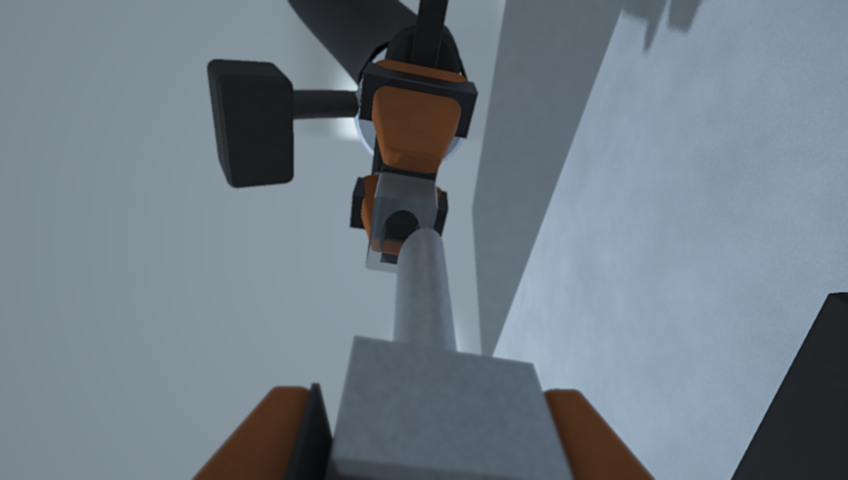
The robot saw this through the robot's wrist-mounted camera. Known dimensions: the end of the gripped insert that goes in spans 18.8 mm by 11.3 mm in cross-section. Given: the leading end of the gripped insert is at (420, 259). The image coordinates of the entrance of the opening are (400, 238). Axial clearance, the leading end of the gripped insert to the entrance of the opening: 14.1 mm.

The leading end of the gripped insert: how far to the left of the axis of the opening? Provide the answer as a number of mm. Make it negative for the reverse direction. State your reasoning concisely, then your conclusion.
Tip at (420, 259), opening at (400, 238)
Gap along the axis ≈ 14.1 mm
Pushed straight in, it lands at (420, 230)
Its miss has a component of 20.1 px right
Scale that way ≈ 3.5 px/mm
Offset = 20.1 / 3.5 = 5.7 mm
=> -5.7
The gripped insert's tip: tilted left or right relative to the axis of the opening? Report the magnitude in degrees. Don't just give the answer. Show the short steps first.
Tip at (420, 259)
50 mm back along its center line: (426, 452)
If it were straight, that would be at (418, 459)
The difference has a component of 6.9 px right
At about 6.96 px/mm, that's 6.9 / 6.96 = 1.0 mm
Its tail end leans asin(1.0 / 50) = 1° that way, so its tip points left
=> Left, 1 deg
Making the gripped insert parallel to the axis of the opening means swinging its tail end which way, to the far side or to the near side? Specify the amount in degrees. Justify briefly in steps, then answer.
Tip at (420, 259)
50 mm back along its center line: (426, 452)
If it were straight, that would be at (418, 459)
The difference has a component of 6.6 px to the near side
At about 3.8 px/mm, that's 6.6 / 3.8 = 1.7 mm
Its tail end leans asin(1.7 / 50) = 2° that way, so its tip points to the far side
=> Far side, 2 deg
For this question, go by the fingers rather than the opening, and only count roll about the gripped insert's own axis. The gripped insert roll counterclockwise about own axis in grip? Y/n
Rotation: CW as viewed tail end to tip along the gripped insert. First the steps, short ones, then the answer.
Across its tip, its midline runs from (400, 255) to (439, 262)
Square in the fingers, that would run from (400, 259) to (440, 258)
So it's rolled about 14° clockwise
=> No
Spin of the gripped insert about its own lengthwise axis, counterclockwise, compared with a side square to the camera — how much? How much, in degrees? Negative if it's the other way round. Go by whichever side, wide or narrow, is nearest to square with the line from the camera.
-15
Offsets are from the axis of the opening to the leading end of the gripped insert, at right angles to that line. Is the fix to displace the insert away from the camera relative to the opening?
Yes
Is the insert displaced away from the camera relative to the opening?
No
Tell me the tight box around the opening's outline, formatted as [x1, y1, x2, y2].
[379, 209, 420, 265]
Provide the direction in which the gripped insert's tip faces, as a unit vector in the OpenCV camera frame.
[-0.02, -0.51, 0.86]
